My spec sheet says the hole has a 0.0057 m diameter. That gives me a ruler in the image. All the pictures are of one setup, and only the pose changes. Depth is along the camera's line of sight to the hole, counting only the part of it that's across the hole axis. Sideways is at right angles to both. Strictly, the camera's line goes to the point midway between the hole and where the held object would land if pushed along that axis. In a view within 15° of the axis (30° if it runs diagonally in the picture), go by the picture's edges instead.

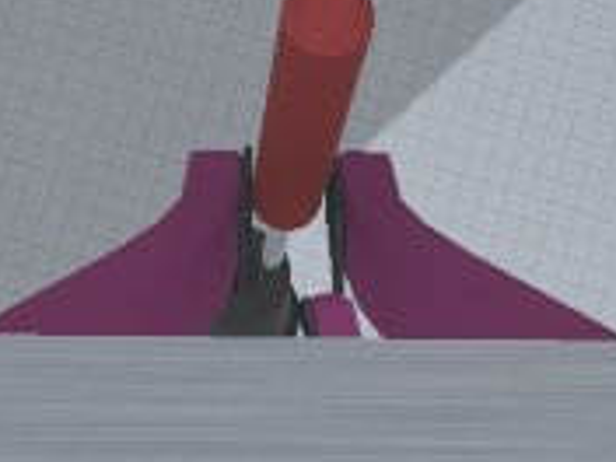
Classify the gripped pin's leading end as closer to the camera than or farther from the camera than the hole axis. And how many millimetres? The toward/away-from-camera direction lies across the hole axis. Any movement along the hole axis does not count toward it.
Closer, 0.2 mm
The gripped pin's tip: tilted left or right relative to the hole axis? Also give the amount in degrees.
Left, 4.3°
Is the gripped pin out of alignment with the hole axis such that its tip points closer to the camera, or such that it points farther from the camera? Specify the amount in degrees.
Farther, 0.3°
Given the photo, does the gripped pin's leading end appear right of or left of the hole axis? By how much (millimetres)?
Right, 4.2 mm
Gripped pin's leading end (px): (269,267)
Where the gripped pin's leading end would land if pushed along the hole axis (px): (269,274)
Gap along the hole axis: 2.8 mm

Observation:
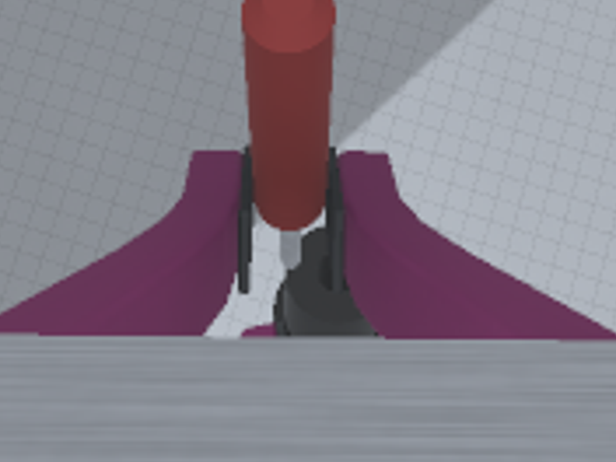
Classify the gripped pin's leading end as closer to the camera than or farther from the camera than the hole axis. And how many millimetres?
Closer, 0.9 mm
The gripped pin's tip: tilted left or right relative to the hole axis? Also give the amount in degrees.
Right, 1.0°
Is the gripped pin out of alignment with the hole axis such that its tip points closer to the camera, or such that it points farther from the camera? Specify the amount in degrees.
Closer, 0.1°
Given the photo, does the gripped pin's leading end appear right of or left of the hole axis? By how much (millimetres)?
Left, 6.3 mm
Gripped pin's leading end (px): (290,268)
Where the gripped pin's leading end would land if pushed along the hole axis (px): (290,273)
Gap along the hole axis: 2.1 mm

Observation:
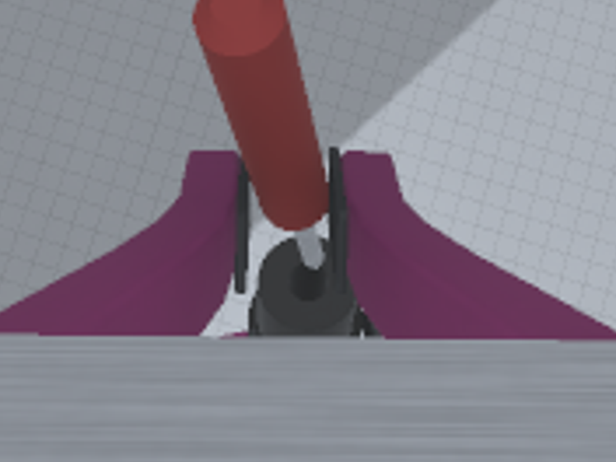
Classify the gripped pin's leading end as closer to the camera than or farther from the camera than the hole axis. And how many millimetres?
Closer, 0.5 mm
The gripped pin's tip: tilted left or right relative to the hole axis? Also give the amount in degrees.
Right, 7.5°
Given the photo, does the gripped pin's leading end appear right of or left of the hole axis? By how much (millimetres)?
Right, 1.0 mm
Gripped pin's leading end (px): (316,267)
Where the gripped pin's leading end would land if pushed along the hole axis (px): (314,285)
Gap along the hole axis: 7.7 mm

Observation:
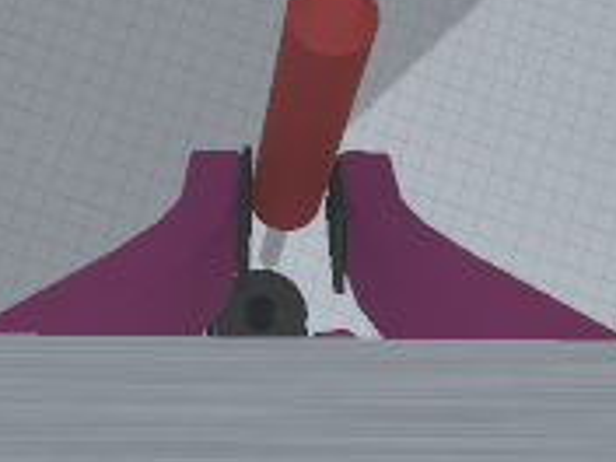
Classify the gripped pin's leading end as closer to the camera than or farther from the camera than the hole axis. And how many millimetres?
Closer, 1.5 mm
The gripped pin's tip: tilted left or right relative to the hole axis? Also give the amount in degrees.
Left, 2.9°
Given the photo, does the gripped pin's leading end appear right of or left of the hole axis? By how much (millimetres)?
Right, 0.3 mm
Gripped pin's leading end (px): (267,267)
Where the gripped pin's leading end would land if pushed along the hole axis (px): (261,322)
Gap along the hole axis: 25.0 mm

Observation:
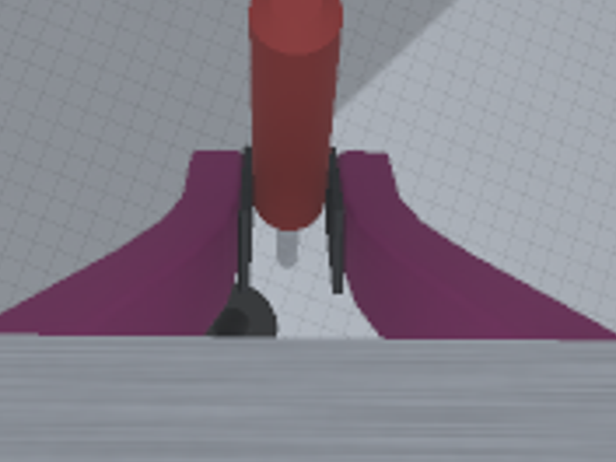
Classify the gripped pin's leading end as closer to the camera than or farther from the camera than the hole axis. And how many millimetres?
Farther, 1.6 mm
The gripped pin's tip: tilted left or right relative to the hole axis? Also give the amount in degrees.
Right, 9.2°
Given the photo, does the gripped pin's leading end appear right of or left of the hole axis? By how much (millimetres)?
Right, 2.7 mm
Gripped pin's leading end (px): (286,268)
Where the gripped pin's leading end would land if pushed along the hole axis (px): (252,325)
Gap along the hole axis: 27.7 mm
